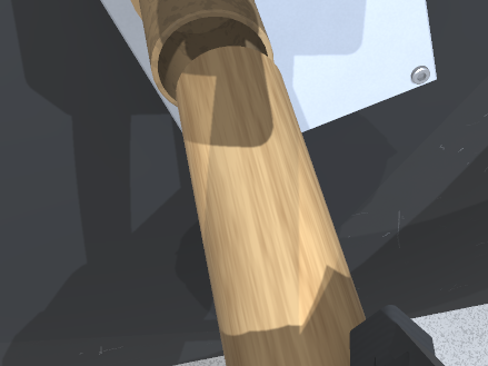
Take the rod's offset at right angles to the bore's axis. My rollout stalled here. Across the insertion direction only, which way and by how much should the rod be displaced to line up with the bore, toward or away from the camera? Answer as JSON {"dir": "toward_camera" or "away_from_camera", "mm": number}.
{"dir": "toward_camera", "mm": 3}
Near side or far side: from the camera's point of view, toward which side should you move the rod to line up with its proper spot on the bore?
Near side
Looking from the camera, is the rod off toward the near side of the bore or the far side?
Far side
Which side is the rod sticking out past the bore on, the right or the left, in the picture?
right
